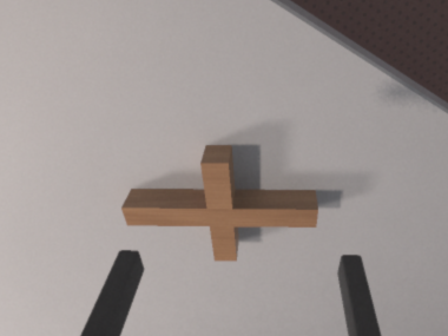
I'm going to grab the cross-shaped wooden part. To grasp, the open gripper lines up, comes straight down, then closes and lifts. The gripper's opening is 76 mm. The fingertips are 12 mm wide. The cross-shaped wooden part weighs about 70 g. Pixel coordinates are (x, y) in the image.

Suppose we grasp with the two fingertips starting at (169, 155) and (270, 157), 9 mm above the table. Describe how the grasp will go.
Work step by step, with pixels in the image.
Way in: clear.
The fingers overlap it by 14 mm from their tips.
Width at the pads: 19 mm
Once gripped, the pads press on it head-on.
Weight: about 70 g
Center of mass: (222, 207), 51 mm horizontally from the middle of where it's gripped
The pads can hold that.
Answer: It's held firmly, and lifts cleanly.
